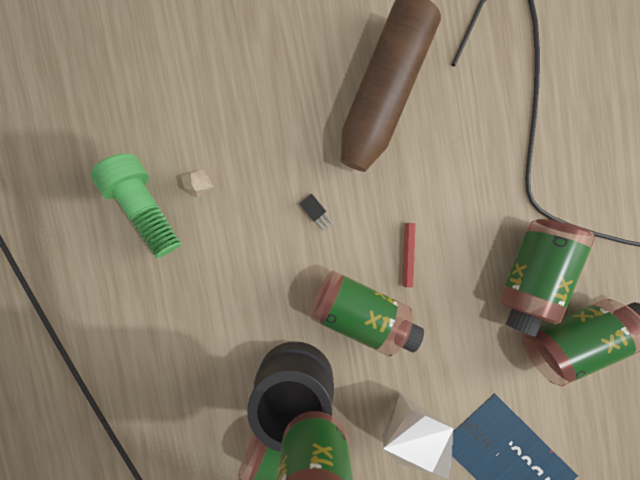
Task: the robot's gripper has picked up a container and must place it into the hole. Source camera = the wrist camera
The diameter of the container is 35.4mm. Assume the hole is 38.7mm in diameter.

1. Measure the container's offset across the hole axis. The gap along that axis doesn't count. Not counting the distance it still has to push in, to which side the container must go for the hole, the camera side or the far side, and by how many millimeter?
To the camera side, 7 mm.
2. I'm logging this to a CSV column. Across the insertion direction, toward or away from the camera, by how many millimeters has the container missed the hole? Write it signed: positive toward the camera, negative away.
-7
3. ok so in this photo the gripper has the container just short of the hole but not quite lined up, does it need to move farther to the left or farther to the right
farther to the left
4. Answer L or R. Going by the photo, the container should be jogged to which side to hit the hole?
L
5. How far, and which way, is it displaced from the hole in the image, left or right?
16 mm right
